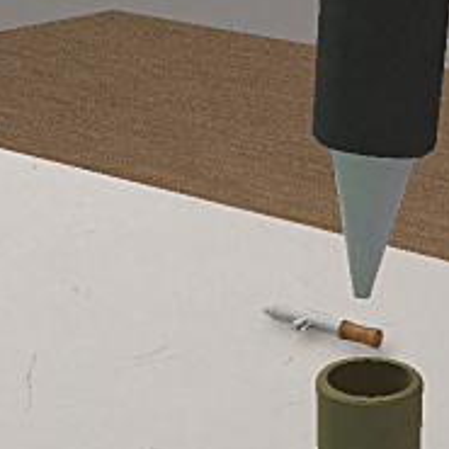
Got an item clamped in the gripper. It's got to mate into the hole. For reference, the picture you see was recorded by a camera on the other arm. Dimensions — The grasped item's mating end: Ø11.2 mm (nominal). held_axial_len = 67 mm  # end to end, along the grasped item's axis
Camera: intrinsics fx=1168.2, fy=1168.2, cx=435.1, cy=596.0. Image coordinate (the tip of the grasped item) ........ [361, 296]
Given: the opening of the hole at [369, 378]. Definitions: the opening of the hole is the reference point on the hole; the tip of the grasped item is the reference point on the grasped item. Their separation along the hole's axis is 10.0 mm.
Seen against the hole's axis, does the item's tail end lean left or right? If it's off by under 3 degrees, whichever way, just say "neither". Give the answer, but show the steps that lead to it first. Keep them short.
Tip at [361, 296]
30 mm back along its center line: [380, 58]
If it were straight, that would be at [362, 61]
The difference has a component of 18.7 px right
At about 8.12 px/mm, that's 18.7 / 8.12 = 2.3 mm
Its tail end leans asin(2.3 / 30) = 4° that way, so its tip points left
Answer: right
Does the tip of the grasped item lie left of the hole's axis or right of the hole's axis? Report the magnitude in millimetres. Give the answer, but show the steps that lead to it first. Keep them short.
Tip at [361, 296], hole at [369, 378]
Gap along the axis ≈ 10.0 mm
Pushed straight in, it lands at [361, 364]
Its miss has a component of 8.3 px left
Scale that way ≈ 7.12 px/mm
Offset = 8.3 / 7.12 = 1.2 mm
Answer: left, 1.2 mm
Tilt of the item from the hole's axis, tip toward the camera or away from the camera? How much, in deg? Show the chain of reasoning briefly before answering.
If it were straight, the item would be seen about 68° from end-on
It's seen about 74° from end-on
Its tail end leans 74 - 68 = 6° away from the camera, so its tip points toward the camera
Answer: toward, 6 degrees
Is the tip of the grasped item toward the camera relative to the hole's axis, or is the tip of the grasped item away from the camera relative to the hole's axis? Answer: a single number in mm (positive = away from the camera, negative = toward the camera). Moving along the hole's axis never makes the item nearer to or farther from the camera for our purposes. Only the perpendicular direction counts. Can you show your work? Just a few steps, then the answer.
Tip at [361, 296], hole at [369, 378]
Gap along the axis ≈ 10.0 mm
Pushed straight in, it lands at [361, 364]
Its miss has a component of 13.8 px away from the camera
Scale that way ≈ 3.08 px/mm
Offset = 13.8 / 3.08 = 4.5 mm
Answer: 4.5
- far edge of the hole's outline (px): [369, 359]
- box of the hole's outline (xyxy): [326, 359, 412, 397]
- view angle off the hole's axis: 64 degrees
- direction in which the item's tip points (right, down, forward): [-0.11, 0.86, 0.49]
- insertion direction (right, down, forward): [-0.04, 0.81, 0.59]
